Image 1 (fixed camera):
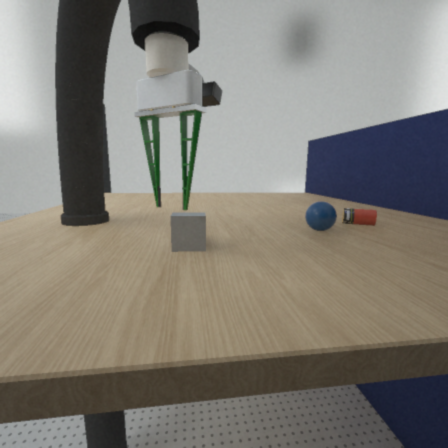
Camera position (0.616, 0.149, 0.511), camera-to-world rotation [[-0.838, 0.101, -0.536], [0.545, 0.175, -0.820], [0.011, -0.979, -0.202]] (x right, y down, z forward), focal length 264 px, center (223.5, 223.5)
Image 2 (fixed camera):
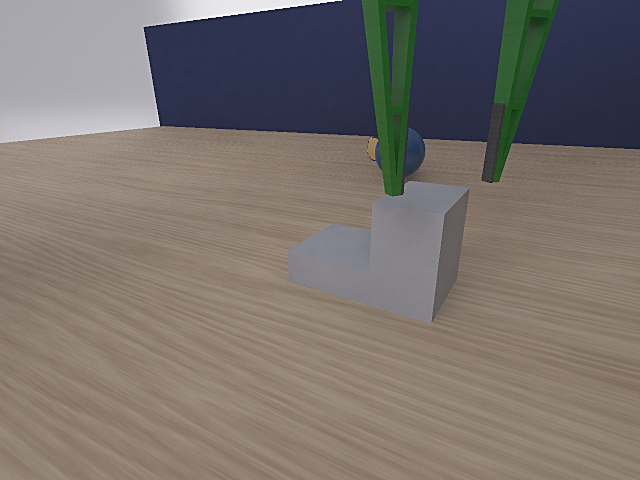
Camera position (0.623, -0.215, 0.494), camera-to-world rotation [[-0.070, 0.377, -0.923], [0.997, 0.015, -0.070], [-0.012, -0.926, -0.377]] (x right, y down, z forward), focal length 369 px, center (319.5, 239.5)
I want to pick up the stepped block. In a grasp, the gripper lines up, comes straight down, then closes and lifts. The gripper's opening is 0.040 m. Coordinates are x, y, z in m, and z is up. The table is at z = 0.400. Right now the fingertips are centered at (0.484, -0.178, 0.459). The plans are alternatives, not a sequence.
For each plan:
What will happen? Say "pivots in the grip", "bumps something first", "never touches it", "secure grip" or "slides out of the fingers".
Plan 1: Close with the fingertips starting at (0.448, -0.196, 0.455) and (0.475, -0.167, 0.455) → never touches it
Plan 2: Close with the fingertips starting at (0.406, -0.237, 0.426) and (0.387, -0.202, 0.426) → never touches it
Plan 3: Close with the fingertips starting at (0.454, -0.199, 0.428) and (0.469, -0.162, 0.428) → secure grip
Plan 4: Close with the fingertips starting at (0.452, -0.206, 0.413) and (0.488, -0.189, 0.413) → bumps something first
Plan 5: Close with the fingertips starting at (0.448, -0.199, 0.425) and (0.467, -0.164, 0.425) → secure grip
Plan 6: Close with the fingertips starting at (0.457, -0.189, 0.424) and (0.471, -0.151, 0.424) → bumps something first
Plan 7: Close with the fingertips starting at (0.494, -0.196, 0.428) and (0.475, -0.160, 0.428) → slides out of the fingers
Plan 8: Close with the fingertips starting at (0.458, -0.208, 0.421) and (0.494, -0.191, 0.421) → slides out of the fingers
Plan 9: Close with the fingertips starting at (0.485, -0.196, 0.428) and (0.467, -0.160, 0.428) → slides out of the fingers
